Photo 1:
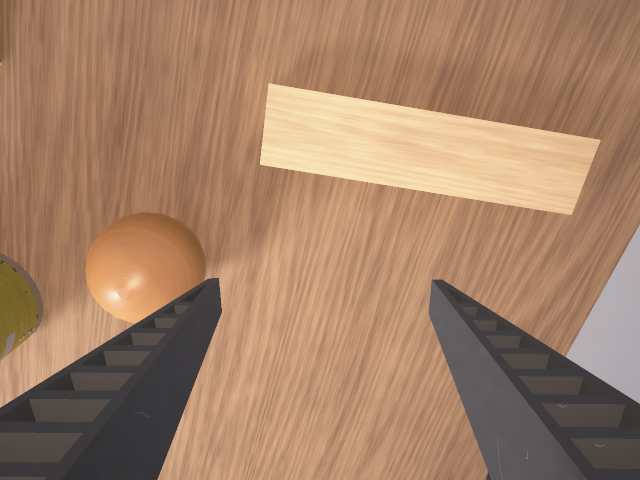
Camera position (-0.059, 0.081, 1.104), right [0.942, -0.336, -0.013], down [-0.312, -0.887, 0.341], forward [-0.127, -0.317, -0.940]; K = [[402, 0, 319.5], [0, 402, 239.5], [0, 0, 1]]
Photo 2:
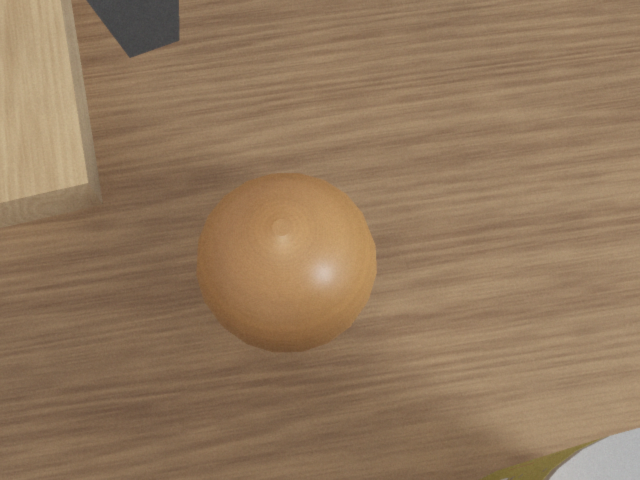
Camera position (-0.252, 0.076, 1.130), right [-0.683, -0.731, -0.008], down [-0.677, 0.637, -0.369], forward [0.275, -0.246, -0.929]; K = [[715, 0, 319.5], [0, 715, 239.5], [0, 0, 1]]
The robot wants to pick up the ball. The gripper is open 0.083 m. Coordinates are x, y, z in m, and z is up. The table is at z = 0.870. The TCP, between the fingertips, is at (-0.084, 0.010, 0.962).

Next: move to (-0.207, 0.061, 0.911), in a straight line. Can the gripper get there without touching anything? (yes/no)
no

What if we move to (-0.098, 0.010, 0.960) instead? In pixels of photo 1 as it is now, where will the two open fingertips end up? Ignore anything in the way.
(192, 302) and (396, 303)

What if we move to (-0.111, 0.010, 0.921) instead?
(192, 272) and (359, 273)
